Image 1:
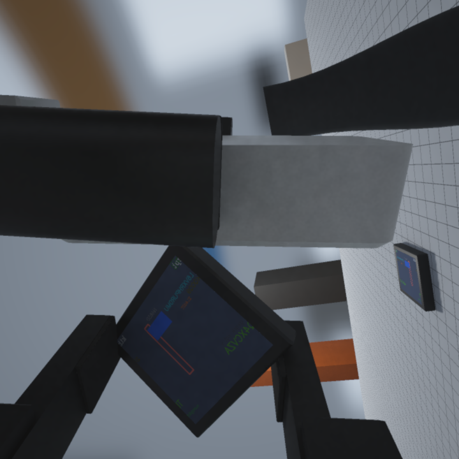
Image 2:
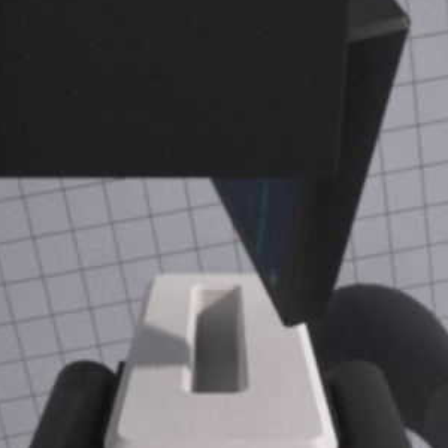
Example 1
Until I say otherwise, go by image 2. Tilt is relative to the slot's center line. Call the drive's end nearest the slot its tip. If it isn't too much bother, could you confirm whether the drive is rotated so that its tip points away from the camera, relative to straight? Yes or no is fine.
Yes

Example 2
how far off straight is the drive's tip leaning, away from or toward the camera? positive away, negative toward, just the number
+34°

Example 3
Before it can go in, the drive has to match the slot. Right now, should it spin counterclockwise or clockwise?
clockwise

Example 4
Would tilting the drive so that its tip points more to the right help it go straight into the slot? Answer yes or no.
yes

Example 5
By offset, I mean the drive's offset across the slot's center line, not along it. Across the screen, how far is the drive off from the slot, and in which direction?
6.8 mm to the right

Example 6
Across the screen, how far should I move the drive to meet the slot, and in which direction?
6.8 mm to the left

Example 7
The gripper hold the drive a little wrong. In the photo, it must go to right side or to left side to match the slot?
Left side

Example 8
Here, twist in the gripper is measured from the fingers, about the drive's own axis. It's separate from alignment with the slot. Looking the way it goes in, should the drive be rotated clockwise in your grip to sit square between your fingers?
Yes

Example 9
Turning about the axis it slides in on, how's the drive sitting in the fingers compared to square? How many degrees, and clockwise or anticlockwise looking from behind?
22 degrees anticlockwise

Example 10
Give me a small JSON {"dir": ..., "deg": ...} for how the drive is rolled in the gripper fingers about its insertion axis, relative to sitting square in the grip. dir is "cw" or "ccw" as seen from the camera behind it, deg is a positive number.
{"dir": "ccw", "deg": 22}
